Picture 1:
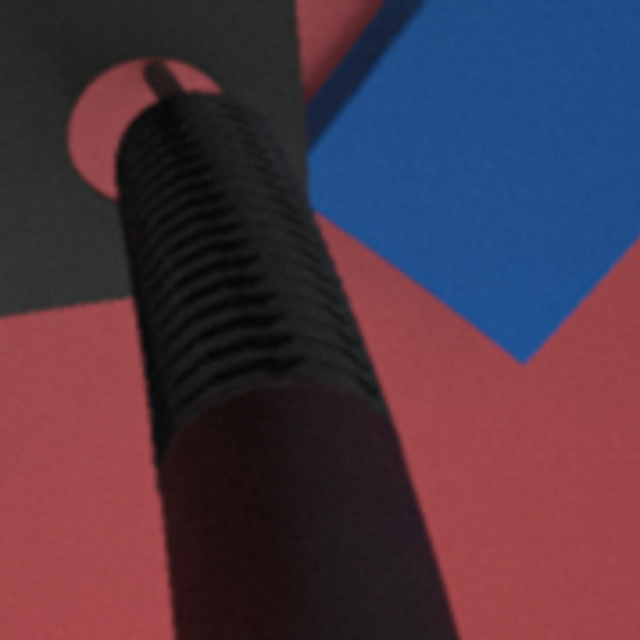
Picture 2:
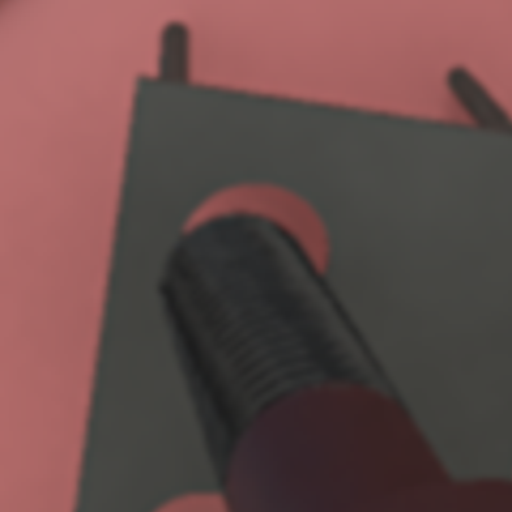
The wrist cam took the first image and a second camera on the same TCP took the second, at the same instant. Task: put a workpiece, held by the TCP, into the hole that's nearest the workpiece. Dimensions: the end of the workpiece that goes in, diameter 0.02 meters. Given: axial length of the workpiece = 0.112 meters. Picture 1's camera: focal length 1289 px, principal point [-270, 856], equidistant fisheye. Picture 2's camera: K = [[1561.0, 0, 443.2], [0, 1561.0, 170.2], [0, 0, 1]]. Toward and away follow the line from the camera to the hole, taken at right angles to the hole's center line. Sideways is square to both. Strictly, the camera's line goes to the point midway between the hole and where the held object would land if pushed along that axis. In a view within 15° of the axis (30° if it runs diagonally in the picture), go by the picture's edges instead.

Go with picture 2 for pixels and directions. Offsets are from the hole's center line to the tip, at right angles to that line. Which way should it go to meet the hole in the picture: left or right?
Right

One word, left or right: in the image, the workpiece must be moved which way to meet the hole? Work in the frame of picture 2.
right

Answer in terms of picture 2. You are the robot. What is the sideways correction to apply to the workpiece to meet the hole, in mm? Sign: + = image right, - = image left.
+2.9 mm

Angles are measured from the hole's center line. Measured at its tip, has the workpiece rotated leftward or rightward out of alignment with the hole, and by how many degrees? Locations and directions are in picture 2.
Leftward, 6.8°

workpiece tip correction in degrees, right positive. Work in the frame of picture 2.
6.8

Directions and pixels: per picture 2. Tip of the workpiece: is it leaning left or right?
Left.
